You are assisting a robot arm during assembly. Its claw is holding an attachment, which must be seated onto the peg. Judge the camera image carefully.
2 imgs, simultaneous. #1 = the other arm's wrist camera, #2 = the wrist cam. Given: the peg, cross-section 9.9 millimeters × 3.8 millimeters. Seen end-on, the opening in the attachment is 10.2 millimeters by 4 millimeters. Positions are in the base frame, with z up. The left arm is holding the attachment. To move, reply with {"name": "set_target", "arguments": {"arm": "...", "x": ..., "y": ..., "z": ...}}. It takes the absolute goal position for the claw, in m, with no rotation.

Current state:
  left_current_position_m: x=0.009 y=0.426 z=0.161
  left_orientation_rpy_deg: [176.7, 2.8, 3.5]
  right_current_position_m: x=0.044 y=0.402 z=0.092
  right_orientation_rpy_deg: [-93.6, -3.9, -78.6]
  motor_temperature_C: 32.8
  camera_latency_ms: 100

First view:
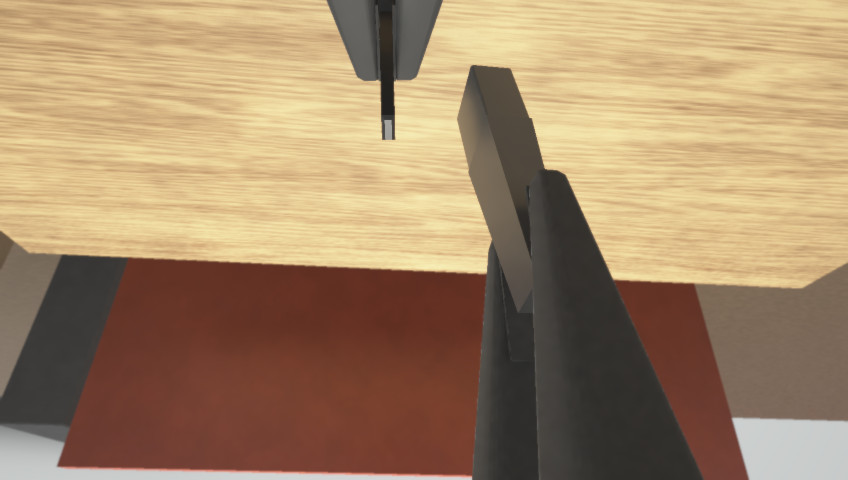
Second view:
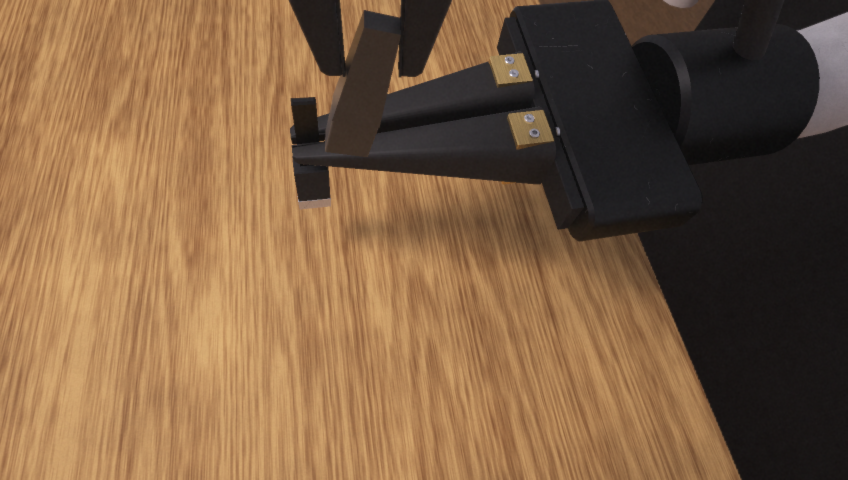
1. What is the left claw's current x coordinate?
0.009
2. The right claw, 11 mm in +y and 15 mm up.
{"name": "set_target", "arguments": {"arm": "right", "x": 0.044, "y": 0.413, "z": 0.107}}
